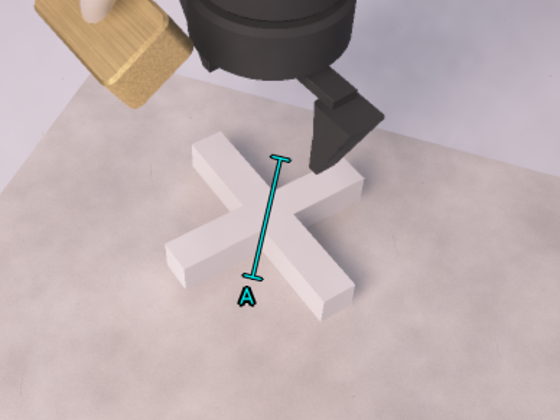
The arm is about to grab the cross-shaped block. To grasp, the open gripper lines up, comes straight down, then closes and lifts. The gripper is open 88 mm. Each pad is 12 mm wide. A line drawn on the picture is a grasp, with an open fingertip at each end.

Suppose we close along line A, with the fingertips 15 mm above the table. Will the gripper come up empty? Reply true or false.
false
